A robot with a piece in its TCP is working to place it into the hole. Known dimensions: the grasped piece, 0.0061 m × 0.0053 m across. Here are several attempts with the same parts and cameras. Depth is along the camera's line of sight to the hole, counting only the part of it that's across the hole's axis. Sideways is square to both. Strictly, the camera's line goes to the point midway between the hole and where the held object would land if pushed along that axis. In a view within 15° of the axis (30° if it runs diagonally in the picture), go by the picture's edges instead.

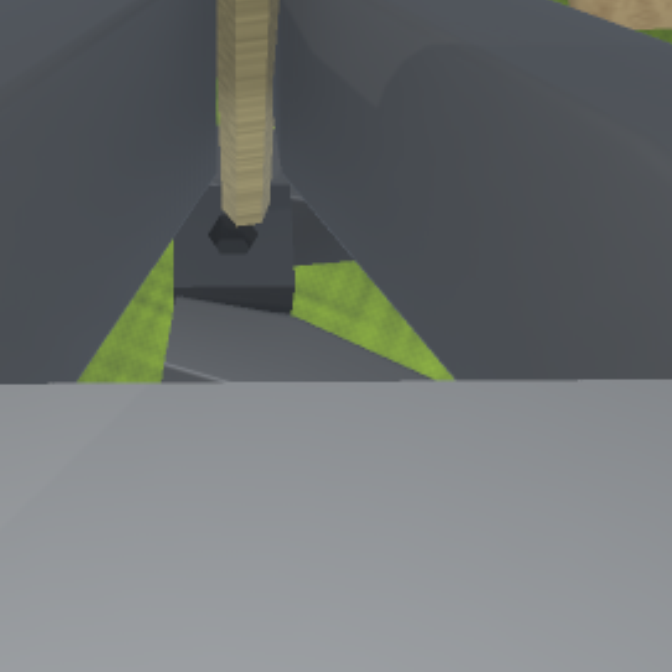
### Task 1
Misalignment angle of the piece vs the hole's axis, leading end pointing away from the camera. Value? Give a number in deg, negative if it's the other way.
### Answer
5
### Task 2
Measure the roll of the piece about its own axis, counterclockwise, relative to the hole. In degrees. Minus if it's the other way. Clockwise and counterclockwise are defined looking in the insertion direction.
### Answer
8
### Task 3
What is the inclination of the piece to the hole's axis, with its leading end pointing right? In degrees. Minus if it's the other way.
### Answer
1
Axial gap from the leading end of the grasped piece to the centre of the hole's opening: 6 mm

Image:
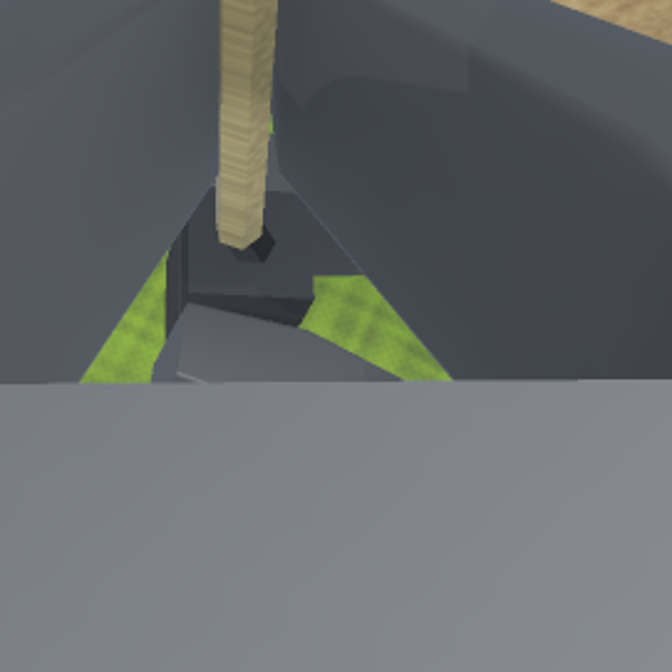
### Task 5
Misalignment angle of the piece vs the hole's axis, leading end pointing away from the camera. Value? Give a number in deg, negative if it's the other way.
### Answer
4
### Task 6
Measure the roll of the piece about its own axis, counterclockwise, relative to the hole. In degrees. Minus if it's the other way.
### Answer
-21
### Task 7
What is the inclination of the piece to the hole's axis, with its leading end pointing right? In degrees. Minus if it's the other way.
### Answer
8
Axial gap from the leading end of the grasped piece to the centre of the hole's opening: 1 mm

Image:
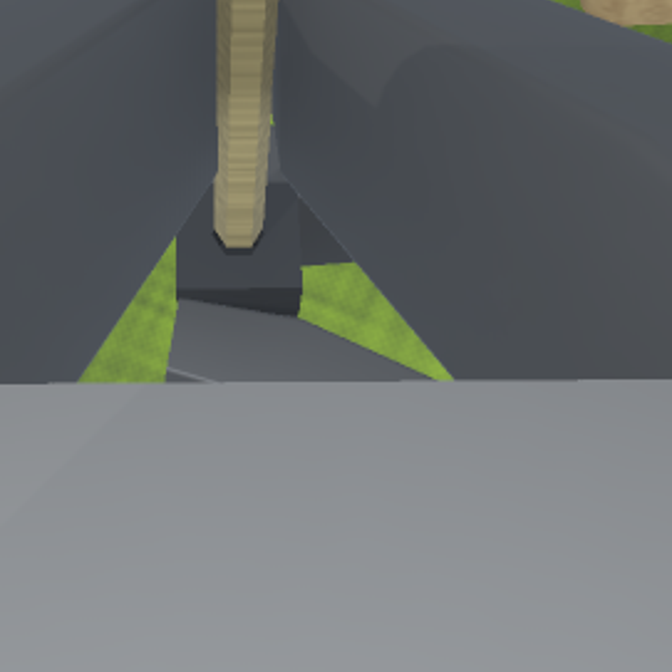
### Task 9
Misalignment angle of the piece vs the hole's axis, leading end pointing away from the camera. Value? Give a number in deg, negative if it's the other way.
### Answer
0
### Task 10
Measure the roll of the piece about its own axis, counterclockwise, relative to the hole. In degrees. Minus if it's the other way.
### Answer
0
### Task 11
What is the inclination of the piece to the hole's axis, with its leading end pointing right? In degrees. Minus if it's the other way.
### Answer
0
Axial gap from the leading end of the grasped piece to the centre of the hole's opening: 1 mm

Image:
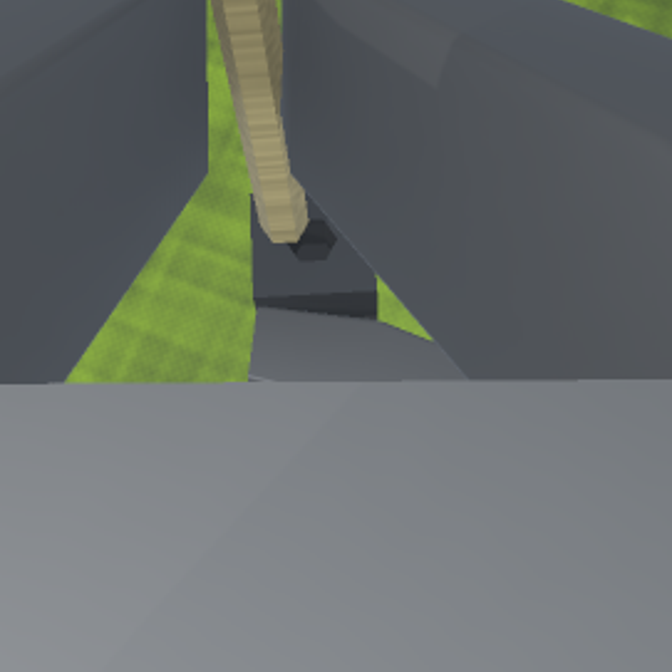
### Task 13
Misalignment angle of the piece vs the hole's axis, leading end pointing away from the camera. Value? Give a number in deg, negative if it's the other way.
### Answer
0
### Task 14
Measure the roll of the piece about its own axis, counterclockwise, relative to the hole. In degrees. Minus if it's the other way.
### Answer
0
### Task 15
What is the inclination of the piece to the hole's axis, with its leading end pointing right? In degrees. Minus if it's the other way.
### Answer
0
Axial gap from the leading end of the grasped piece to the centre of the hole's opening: 5 mm

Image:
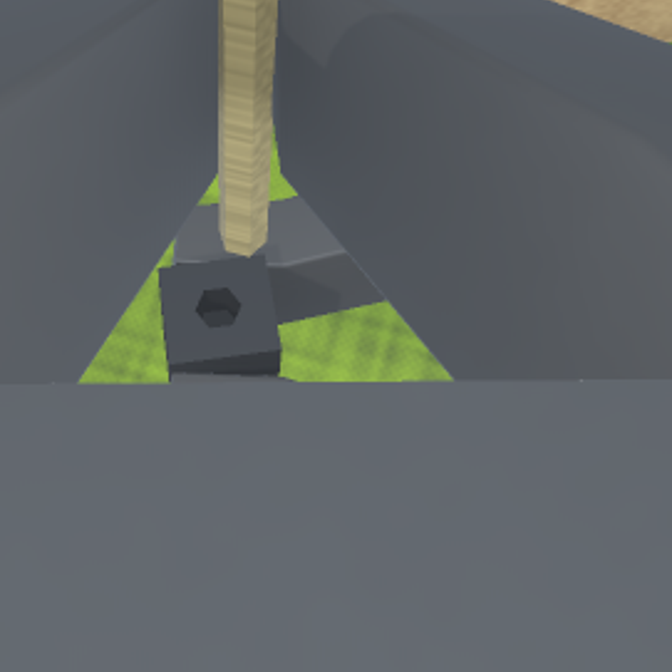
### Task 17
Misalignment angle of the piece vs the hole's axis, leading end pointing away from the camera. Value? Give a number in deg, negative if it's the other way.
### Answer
0
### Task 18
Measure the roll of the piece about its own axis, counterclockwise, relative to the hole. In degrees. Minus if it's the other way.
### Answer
-24
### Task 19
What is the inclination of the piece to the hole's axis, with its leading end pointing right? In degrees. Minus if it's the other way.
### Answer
0
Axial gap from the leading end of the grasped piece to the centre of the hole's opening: 23 mm

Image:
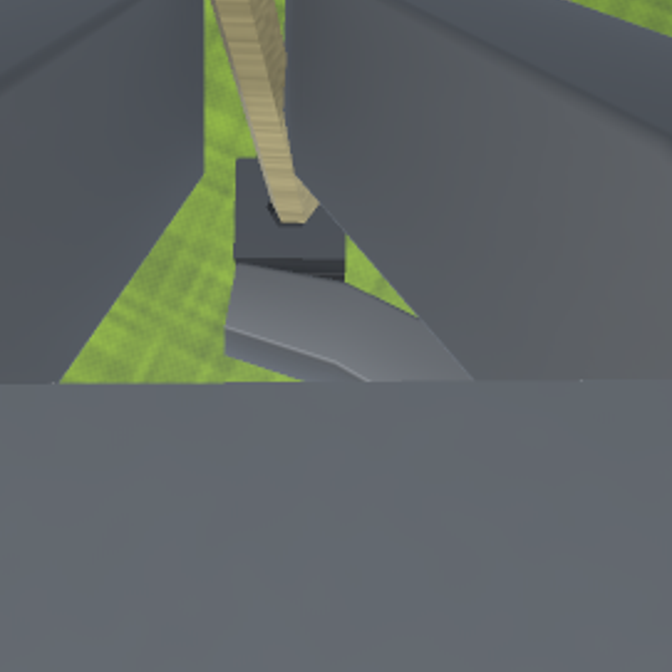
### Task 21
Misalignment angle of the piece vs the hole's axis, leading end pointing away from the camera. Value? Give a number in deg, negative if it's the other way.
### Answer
-6
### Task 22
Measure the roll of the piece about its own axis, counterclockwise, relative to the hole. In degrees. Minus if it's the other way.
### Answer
-5
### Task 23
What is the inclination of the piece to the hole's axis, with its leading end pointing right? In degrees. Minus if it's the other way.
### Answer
4
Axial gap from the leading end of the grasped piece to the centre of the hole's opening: 16 mm

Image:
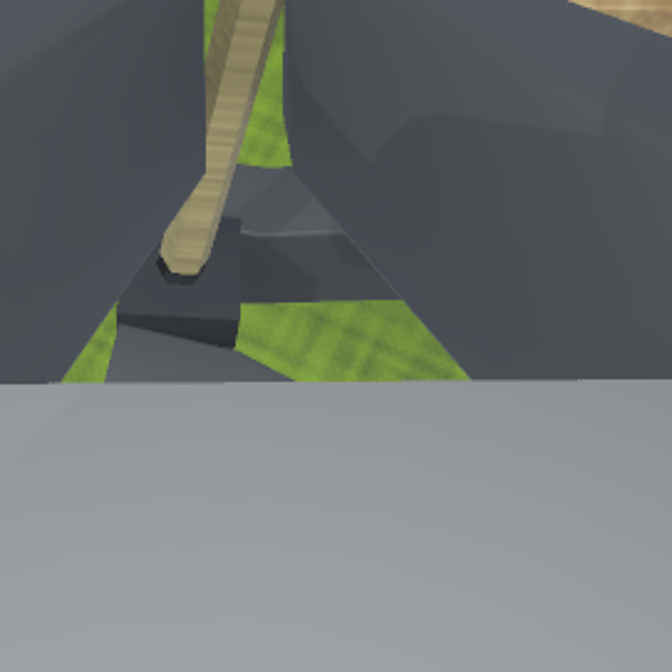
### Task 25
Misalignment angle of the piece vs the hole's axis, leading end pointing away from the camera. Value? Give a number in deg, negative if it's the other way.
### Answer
-4
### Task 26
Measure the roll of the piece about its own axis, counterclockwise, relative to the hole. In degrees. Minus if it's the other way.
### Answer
2
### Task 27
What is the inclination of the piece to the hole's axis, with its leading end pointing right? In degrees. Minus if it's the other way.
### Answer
-5
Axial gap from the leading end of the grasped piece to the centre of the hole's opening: 8 mm

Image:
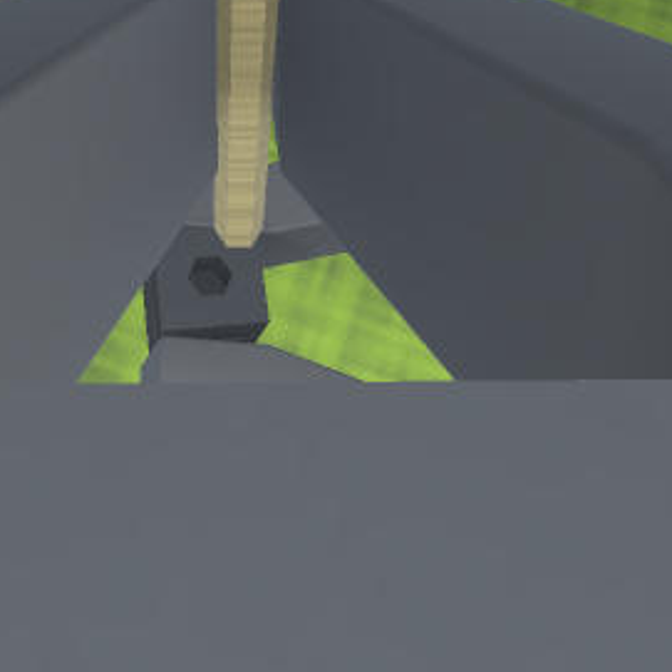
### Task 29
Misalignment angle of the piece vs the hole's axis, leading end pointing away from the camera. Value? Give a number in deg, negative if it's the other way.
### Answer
-5
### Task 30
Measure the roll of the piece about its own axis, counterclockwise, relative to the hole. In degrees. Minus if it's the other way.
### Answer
-7
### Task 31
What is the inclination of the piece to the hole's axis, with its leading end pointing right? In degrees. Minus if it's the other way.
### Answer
10
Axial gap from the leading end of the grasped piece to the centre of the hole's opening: 26 mm
